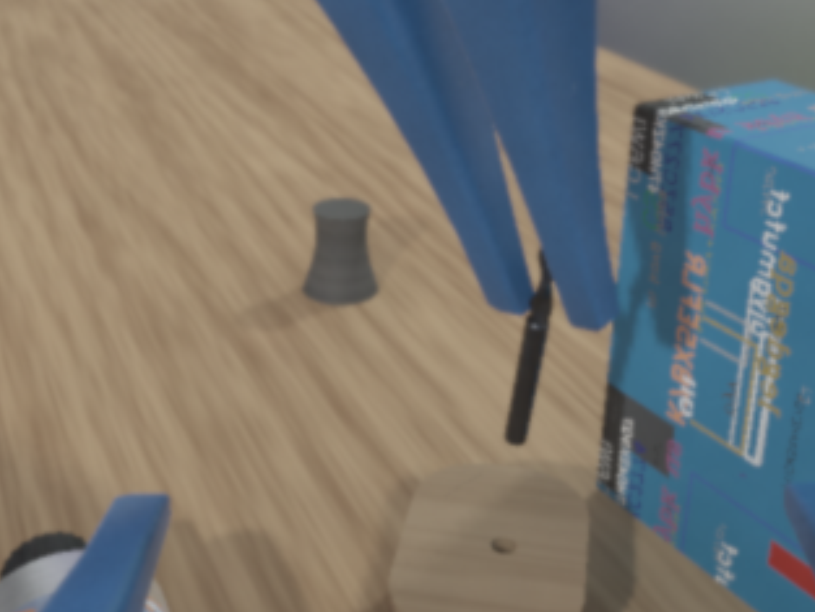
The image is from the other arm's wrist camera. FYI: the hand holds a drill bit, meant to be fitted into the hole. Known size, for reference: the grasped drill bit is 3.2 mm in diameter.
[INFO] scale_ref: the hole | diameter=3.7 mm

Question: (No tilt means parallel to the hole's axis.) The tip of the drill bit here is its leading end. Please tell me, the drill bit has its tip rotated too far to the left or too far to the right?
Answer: Too far to the left.

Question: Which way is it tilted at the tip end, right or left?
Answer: left

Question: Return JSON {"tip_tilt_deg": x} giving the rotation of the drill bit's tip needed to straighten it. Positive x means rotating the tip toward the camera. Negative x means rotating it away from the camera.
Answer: {"tip_tilt_deg": 14}

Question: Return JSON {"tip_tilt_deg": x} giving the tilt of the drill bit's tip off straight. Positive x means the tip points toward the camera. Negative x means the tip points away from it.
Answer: {"tip_tilt_deg": -14}

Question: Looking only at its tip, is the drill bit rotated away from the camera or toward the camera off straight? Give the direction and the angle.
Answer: Away from the camera, 14°
